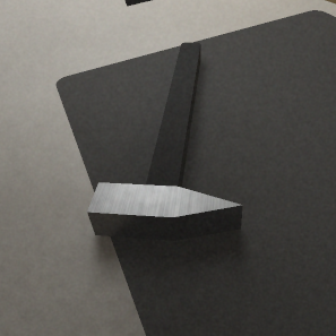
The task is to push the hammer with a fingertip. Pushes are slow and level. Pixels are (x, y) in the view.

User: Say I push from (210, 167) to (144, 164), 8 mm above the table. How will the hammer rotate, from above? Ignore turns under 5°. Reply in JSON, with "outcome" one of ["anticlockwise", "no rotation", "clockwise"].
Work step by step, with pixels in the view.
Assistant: In the view, it goes mostly left.
The center of mass is at (157, 193).
The push's line passes above the center of mass.
Pushing left, above the center of mass, turns it counterclockwise.
Answer: {"outcome": "anticlockwise"}
